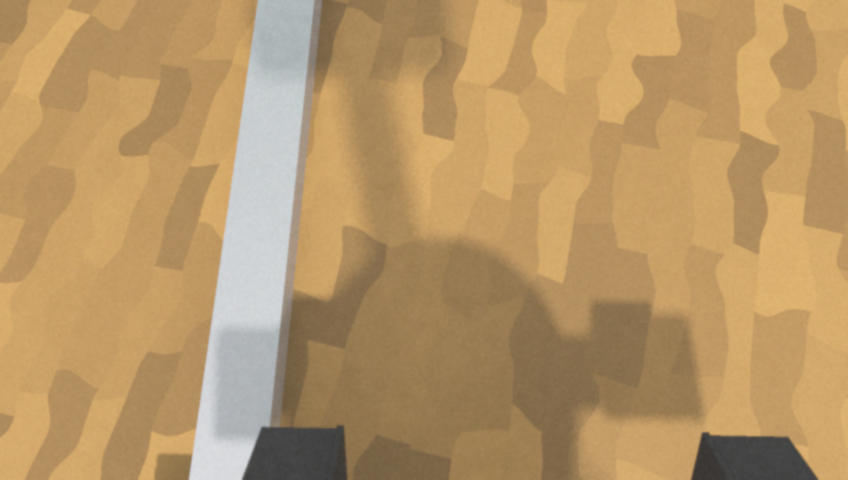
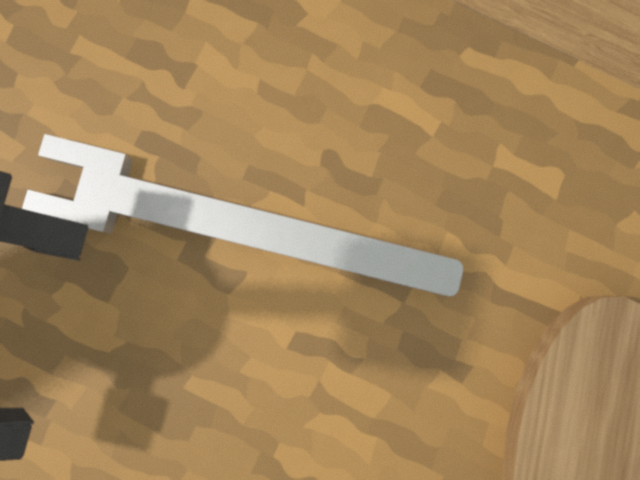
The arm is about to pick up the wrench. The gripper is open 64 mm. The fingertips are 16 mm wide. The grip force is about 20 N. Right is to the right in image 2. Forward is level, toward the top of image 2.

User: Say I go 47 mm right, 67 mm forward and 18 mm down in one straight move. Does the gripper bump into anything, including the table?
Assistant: No
